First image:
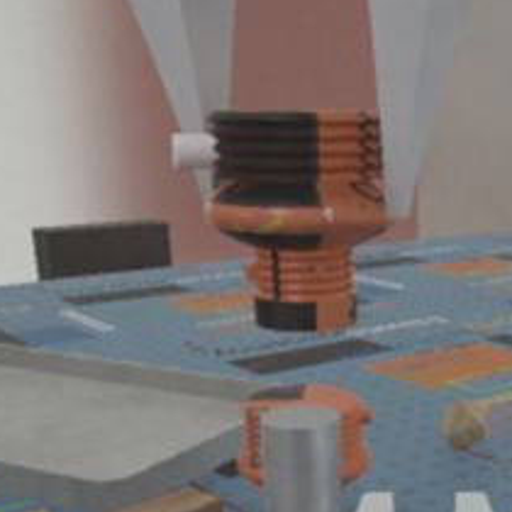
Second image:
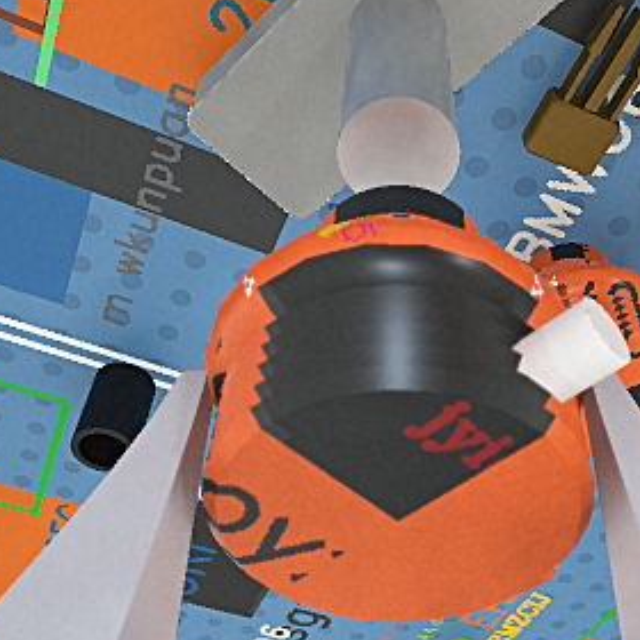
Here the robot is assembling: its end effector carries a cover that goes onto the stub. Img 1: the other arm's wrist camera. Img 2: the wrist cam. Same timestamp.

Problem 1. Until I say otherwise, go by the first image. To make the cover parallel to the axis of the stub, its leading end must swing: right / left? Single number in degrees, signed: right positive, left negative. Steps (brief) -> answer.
Leading end at [306, 321]
50 mm back along its center line: [299, 130]
If it were straight, that would be at [299, 130]
The difference has a component of 0.1 px right
At about 3.88 px/mm, that's 0.1 / 3.88 = 0.0 mm
Its rear end leans asin(0.0 / 50) = 0° that way
=> 0
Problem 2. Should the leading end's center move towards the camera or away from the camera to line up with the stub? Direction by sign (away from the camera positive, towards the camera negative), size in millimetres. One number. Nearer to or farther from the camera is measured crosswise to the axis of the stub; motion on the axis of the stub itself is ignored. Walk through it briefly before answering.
The first image: leading end at [306, 321], stub at [299, 417]
The second image: leading end at [397, 259], stub at [398, 155]
Let g be the gap along the axis, d the offset away from the first image's camera, and s the offset to the right in the first image
s ≈ 2.8 mm
In the first image it looks 26.4 mm out along the axis: 0.95 g + 0.3 d = 26.4
In the second image it looks 16.9 mm out along the axis: 0.48 g + 0.75 d + 0.46 s = 16.9
Solving: g = 26.6 mm, d = 3.8 mm
=> -3.8
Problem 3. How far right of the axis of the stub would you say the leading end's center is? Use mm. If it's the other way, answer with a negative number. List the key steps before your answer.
Leading end at [306, 321], stub at [299, 417]
Gap along the axis ≈ 26.4 mm
Pushed straight on, it lands at [309, 412]
Its miss has a component of 10.0 px right
Scale that way ≈ 3.51 px/mm
Offset = 10.0 / 3.51 = 2.8 mm
=> 2.8
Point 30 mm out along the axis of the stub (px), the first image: [295, 312]
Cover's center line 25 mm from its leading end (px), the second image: [397, 359]
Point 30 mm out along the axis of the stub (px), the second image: [399, 247]
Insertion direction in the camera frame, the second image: [0.01, -0.67, 0.75]
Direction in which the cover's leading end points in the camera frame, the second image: [0.01, -0.67, 0.75]
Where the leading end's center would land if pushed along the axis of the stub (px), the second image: [397, 178]
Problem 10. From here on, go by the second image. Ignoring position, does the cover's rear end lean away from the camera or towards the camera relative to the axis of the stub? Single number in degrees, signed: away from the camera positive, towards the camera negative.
0
